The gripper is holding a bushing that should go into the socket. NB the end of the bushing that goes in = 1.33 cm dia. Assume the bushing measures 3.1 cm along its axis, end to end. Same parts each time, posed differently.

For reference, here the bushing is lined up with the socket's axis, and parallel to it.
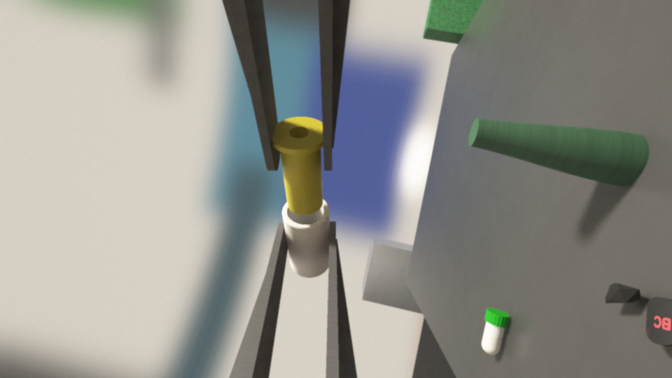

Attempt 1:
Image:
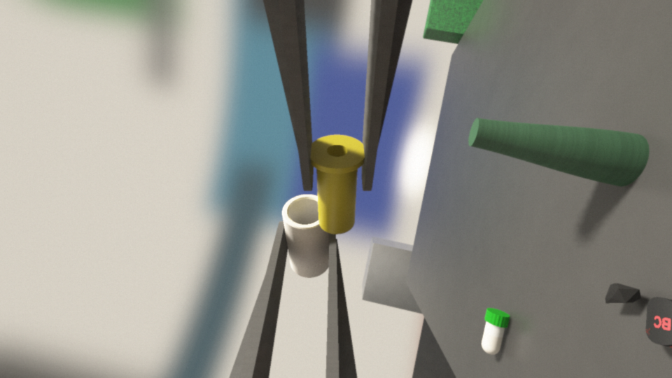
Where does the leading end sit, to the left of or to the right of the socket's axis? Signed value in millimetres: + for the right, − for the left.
11
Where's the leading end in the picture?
(336, 220)
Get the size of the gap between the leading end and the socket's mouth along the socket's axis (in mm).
1

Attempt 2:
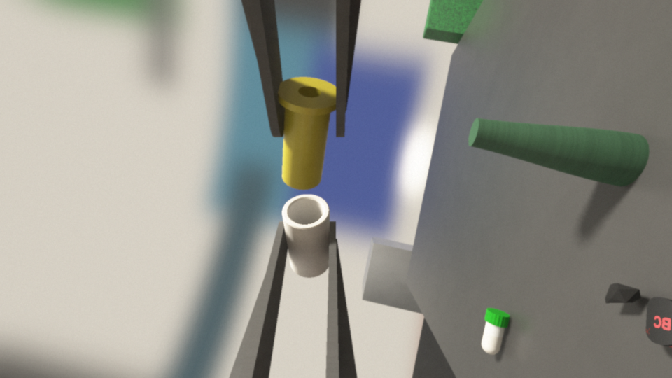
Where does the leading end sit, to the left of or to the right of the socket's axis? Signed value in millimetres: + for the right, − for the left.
0
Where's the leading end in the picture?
(301, 176)
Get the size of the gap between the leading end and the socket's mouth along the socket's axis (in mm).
20
